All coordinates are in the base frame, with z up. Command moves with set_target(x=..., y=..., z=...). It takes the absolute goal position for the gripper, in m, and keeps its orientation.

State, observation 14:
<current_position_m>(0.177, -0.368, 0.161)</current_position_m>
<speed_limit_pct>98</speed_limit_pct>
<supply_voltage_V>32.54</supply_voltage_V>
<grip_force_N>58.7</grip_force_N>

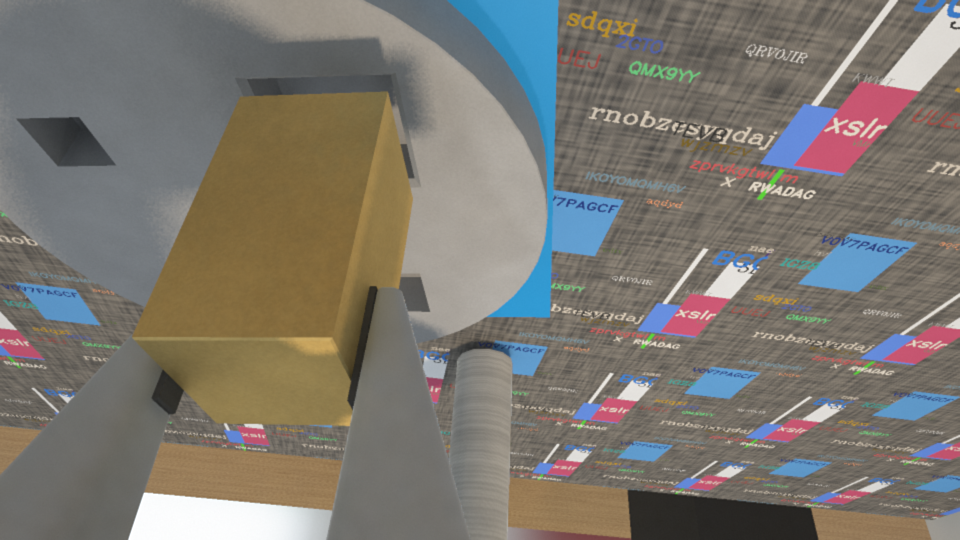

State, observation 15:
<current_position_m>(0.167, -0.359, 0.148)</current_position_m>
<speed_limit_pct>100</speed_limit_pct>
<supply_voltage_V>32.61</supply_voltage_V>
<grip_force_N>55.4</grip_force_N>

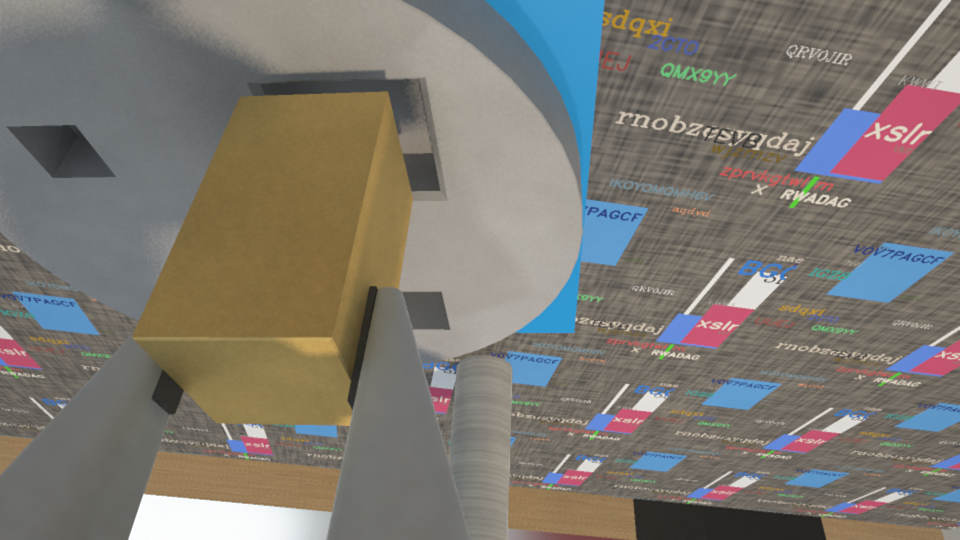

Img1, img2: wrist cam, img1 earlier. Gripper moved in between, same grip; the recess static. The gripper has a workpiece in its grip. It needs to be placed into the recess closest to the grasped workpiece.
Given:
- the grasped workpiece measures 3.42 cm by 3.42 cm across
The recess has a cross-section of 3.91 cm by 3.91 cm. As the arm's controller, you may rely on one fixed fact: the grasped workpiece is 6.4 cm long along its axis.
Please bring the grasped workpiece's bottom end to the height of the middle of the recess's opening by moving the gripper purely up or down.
set_target(x=0.167, y=-0.359, z=0.140)
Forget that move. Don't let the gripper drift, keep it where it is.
set_target(x=0.167, y=-0.359, z=0.148)
